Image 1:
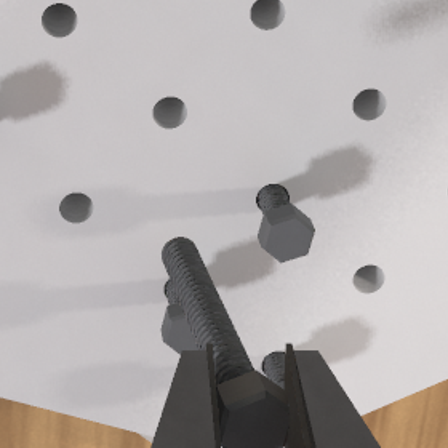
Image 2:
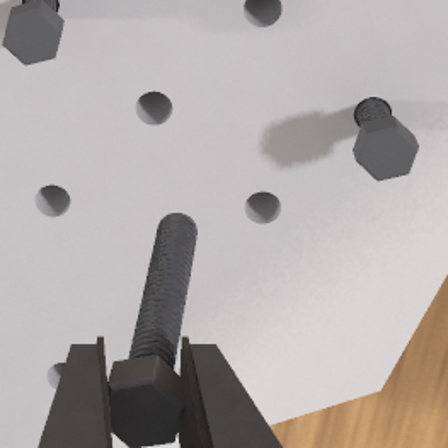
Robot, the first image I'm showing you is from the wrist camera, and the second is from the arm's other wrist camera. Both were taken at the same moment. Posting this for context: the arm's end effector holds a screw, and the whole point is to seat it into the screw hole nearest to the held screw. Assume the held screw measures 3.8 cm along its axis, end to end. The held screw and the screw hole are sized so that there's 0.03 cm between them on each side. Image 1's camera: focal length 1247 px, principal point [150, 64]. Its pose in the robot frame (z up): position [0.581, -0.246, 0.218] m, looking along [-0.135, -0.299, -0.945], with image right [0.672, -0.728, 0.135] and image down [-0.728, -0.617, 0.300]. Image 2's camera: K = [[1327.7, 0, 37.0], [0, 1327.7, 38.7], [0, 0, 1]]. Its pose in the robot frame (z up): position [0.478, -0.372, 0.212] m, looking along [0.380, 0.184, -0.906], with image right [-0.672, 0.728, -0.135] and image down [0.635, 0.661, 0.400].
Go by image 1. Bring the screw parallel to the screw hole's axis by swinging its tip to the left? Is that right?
no
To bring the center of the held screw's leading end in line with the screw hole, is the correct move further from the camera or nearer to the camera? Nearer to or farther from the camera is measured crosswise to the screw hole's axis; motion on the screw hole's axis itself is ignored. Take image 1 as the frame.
nearer
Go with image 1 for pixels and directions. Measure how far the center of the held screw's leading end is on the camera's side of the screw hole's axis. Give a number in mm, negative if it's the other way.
-1.5
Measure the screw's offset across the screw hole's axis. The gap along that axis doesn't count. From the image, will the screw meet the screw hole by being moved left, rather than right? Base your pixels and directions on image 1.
No
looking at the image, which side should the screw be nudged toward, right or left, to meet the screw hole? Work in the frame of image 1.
right
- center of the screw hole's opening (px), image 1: [169, 112]
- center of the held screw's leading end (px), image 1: [178, 252]
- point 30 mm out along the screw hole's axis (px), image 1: [191, 195]
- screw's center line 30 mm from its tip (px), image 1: [236, 384]
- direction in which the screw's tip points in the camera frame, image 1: [-0.19, -0.35, 0.92]
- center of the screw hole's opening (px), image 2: [154, 108]
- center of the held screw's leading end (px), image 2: [177, 229]
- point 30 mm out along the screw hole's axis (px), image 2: [153, 199]
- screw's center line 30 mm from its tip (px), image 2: [150, 368]
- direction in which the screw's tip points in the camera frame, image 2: [0.19, -0.35, 0.92]
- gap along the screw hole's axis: 41.9 mm
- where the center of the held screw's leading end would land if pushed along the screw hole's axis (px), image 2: [174, 96]
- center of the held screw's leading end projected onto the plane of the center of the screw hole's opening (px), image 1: [151, 125]
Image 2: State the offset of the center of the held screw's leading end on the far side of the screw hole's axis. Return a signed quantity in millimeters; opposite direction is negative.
-2.1
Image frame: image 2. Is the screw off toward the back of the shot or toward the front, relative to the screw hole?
Toward the front
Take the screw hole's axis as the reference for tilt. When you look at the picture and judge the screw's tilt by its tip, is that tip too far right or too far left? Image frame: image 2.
The tip is too far right.
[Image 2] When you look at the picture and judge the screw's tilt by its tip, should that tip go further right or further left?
The tip should go further left.
